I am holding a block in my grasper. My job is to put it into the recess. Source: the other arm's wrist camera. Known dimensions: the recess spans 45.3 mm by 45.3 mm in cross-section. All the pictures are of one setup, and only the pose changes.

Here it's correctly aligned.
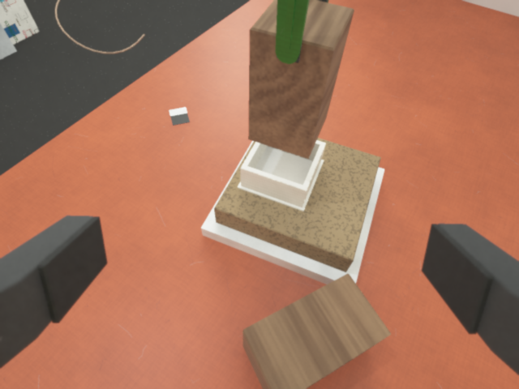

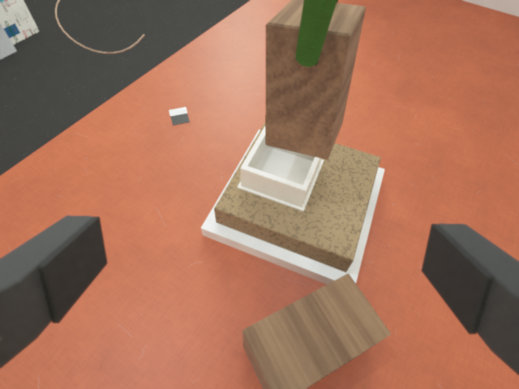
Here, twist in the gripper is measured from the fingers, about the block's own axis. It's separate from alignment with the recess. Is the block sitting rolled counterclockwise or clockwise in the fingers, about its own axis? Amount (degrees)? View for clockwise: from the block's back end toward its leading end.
Clockwise, 4°
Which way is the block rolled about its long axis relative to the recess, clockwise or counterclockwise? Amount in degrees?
0°
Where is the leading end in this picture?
(305, 134)
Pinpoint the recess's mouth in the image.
(284, 155)
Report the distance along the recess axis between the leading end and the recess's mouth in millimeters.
27.2 mm

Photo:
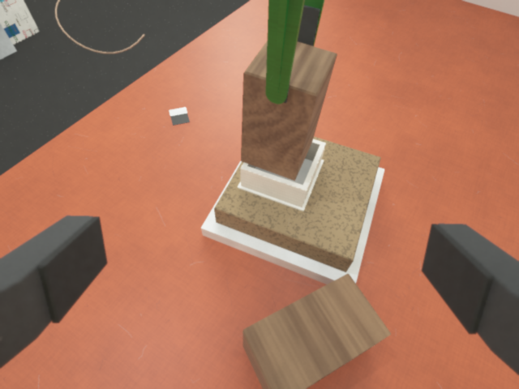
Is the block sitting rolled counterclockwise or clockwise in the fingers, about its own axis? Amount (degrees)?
0°
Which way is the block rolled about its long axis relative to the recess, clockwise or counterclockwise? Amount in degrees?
0°
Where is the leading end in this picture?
(277, 151)
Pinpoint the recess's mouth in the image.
(284, 155)
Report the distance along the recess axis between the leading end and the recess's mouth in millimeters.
1.1 mm

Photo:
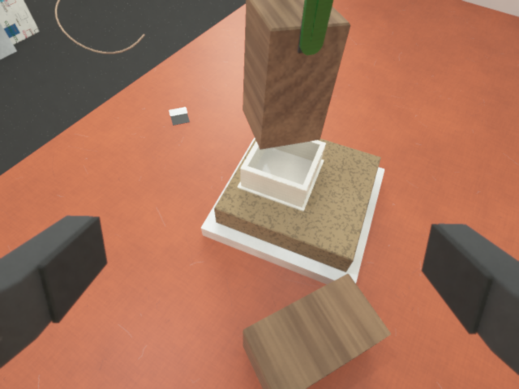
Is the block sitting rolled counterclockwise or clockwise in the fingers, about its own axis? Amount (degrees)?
0°
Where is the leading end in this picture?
(279, 125)
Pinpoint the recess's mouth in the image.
(284, 155)
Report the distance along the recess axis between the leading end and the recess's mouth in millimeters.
28.6 mm
